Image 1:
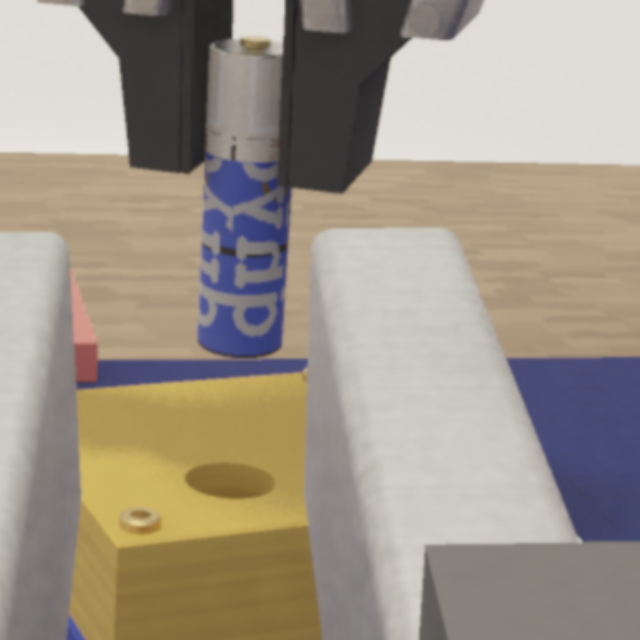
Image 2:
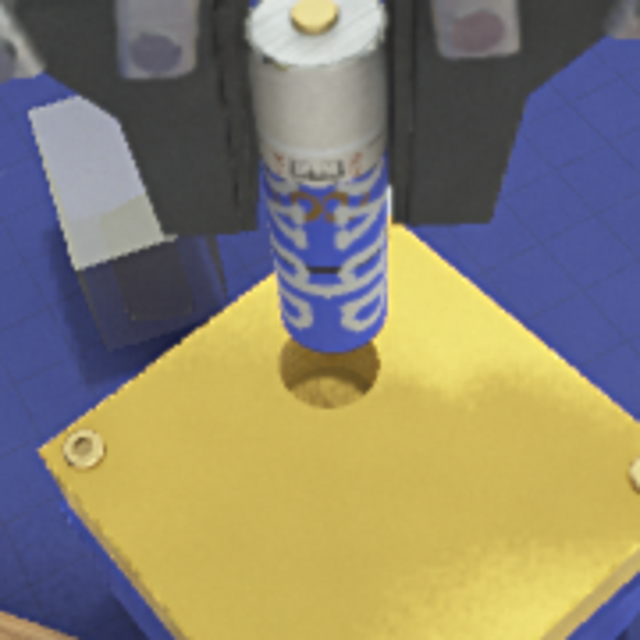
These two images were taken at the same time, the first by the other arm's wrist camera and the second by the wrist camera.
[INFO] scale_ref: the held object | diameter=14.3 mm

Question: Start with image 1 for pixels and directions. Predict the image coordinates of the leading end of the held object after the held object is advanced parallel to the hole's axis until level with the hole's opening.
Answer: x=231, y=469

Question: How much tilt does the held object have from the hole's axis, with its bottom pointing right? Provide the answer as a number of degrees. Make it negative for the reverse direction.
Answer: +1

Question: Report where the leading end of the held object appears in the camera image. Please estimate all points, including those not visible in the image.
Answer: x=239, y=343

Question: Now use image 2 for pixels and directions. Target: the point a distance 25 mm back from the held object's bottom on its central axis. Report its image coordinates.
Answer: x=325, y=188

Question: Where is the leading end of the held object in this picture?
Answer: x=333, y=311

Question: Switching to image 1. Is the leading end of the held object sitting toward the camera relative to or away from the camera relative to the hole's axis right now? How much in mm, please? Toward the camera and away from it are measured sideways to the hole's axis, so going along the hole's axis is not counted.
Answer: 4.7 mm away

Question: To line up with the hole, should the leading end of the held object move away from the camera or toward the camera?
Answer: Toward

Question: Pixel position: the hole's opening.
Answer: x=230, y=480

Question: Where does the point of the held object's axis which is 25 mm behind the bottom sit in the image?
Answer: x=247, y=200

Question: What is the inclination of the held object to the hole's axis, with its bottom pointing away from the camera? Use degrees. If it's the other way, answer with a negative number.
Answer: +4

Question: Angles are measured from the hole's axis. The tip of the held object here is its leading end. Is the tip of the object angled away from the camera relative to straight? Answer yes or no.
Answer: yes

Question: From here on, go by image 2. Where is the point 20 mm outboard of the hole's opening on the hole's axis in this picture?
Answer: x=324, y=294

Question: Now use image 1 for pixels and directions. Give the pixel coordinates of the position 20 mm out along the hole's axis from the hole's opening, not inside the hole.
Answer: x=237, y=368

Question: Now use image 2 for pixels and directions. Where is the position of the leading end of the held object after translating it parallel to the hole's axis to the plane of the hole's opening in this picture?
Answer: x=337, y=389

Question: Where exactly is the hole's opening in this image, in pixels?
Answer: x=328, y=363

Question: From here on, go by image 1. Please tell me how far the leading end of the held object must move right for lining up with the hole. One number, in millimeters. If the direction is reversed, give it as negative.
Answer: -0.1
